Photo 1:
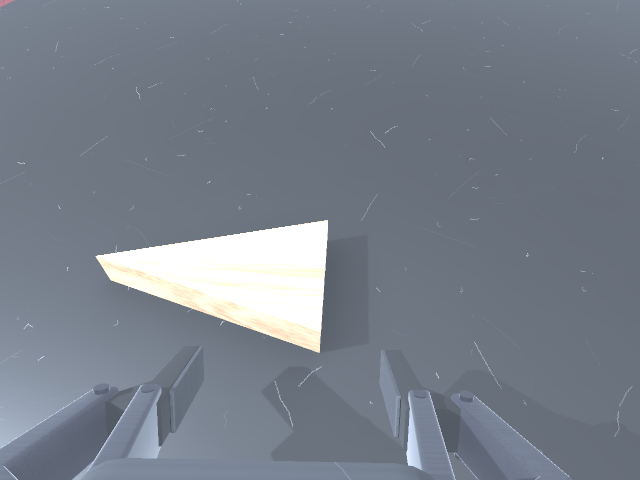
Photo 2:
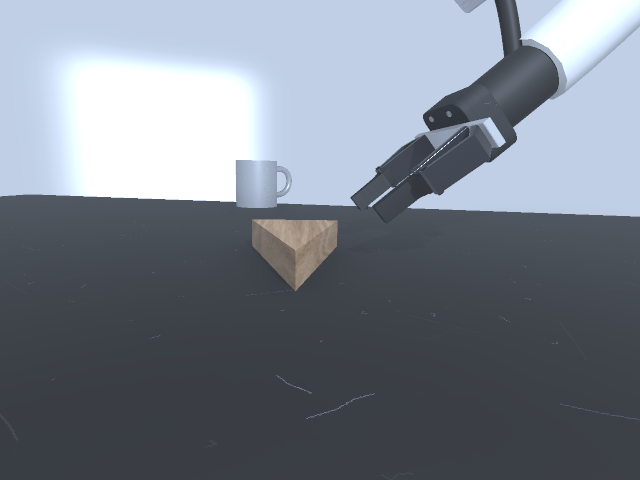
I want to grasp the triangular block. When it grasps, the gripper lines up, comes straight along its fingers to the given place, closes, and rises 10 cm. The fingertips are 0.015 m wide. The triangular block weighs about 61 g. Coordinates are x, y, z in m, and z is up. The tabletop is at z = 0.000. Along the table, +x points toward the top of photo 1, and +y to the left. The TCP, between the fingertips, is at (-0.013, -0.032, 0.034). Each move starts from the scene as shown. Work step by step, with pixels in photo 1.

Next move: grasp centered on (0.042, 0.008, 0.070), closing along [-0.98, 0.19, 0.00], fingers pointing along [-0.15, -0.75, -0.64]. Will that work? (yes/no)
Open fingertips: (167, 277) and (231, 157)
Their height above the table: 0.070 m
Way in: clear.
Between the pads: nothing. They close 0.055 m to the side of it.
Answer: no

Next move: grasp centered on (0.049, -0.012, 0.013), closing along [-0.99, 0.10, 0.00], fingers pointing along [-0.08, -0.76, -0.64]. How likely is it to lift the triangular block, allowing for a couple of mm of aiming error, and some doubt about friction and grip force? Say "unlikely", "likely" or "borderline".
Open fingertips: (248, 334) and (274, 224)
Their height above the table: 0.013 m
Way in: clear.
The fingers overlap it by 0.024 m from their tips.
Width at the pads: 0.054 m
Once gripped, the pads press on it about 15° from head-on.
Weight: about 61 g
Center of mass: (249, 277)
The pads can hold that.
Answer: likely

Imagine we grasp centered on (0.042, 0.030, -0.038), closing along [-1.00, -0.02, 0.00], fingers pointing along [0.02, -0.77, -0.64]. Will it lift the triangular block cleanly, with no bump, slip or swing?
Open fingertips: (211, 280) and (193, 386)
Their height above the table: -0.038 m
Way in: a finger hits the table at (110, 244).
Answer: No.
